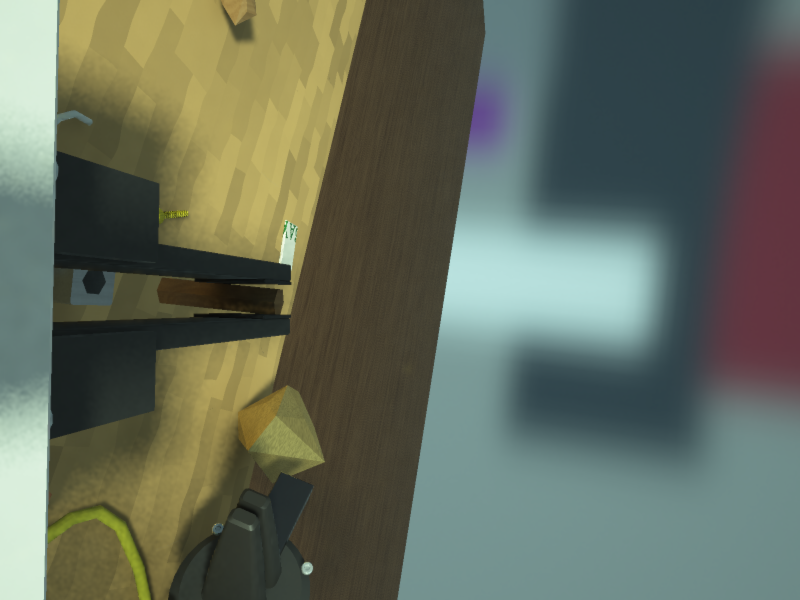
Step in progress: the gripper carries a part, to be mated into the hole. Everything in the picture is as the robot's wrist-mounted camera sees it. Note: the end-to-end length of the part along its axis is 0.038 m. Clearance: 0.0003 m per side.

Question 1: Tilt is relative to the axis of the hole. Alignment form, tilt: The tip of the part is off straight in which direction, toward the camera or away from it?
The tip is off straight by 8° toward the camera.
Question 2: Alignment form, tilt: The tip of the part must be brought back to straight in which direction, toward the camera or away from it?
The tip must be brought back 8° away from the camera.
